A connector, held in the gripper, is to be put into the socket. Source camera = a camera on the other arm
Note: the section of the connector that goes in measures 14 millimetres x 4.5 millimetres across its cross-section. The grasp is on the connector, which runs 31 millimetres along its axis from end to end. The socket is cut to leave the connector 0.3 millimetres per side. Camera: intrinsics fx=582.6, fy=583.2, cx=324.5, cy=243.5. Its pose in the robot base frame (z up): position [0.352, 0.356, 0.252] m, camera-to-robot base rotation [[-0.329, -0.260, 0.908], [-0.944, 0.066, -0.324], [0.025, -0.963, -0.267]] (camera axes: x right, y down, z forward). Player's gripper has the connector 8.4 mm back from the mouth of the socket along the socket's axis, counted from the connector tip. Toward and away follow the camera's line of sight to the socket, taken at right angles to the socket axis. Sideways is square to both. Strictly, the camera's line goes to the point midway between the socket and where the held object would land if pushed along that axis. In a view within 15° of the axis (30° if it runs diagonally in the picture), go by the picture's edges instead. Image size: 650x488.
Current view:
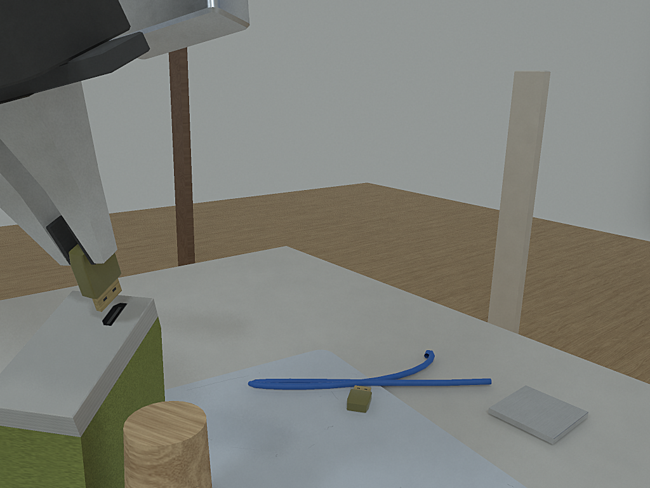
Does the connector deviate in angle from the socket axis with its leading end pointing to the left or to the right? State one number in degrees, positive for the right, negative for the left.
+1.5

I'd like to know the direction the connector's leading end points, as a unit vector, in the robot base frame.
[0.35, -0.17, -0.92]

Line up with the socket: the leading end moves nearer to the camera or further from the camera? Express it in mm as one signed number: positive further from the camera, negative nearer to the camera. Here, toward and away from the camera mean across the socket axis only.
+1

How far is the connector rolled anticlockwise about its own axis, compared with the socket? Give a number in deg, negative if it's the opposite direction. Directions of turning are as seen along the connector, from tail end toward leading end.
-10.2

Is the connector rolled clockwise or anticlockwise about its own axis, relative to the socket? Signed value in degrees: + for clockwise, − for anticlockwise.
+10.2

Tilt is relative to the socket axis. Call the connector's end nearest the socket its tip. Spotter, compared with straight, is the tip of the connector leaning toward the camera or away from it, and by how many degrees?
Away from the camera, 4.2°

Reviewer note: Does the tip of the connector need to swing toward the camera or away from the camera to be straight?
The tip needs to swing 4.2° toward the camera.

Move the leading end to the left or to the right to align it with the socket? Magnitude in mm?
Right, 1 mm

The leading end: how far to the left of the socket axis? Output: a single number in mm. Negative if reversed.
+1

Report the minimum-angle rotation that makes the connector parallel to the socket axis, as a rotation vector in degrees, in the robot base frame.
[1, 4, 0]
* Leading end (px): [107, 300]
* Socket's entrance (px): [113, 313]
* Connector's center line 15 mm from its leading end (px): [98, 273]
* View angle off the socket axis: 53.2°
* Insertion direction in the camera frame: [0.04, 0.83, 0.55]
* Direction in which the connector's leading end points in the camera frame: [0.03, 0.79, 0.62]
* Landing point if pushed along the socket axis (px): [112, 315]
